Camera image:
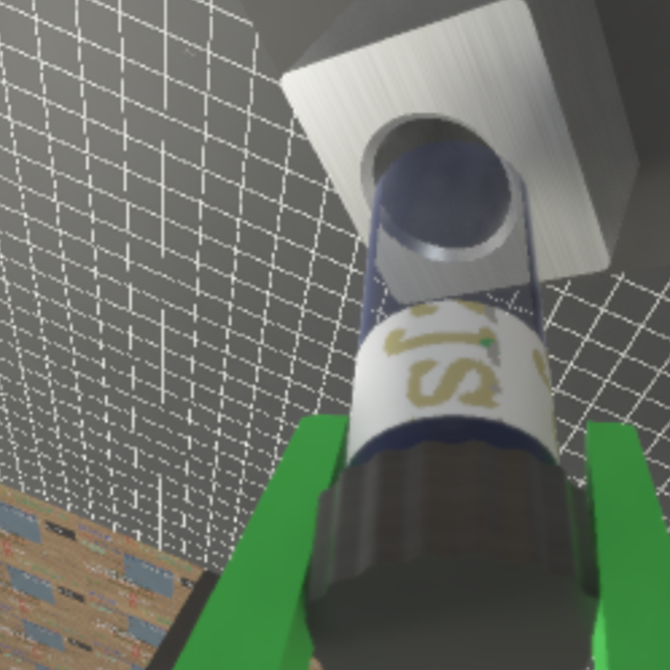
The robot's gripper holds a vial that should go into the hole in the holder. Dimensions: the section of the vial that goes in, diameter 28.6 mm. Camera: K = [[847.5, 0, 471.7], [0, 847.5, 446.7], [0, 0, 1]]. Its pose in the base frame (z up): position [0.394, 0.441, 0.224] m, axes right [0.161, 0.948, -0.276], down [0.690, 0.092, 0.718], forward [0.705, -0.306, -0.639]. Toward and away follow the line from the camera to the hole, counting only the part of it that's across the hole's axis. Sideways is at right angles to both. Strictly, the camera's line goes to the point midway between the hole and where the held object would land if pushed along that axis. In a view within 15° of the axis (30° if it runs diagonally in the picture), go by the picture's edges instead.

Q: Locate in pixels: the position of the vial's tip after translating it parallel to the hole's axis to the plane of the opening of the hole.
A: [477, 164]
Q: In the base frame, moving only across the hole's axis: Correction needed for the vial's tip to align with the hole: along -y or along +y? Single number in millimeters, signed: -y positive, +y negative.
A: 9
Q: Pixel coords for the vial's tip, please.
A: [451, 211]
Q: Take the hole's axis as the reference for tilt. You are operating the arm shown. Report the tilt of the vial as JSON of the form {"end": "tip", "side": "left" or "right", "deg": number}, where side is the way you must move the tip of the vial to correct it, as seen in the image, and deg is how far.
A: {"end": "tip", "side": "right", "deg": 15.9}
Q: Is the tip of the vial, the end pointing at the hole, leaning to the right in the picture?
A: No
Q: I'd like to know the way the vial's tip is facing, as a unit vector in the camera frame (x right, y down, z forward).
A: [-0.02, -0.76, 0.65]
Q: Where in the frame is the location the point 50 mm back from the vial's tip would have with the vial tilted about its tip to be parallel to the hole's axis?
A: [349, 400]
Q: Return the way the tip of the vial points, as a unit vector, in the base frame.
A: [-0.07, -0.29, -0.96]
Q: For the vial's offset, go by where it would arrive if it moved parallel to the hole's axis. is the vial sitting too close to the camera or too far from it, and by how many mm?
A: too close to the camera, 10 mm
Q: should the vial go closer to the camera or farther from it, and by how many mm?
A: farther from the camera, 10 mm
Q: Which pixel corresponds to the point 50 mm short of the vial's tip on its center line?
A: [453, 415]
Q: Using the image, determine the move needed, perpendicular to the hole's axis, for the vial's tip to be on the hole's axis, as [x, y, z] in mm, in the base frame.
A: [6.0, -9.3, 0.0]
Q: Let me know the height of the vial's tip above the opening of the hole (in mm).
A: 17 mm
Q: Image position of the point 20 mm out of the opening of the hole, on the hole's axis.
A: [405, 248]
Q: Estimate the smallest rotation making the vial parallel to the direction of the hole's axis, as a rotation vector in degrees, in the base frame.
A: [17, -4, 0]
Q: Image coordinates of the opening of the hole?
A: [438, 192]
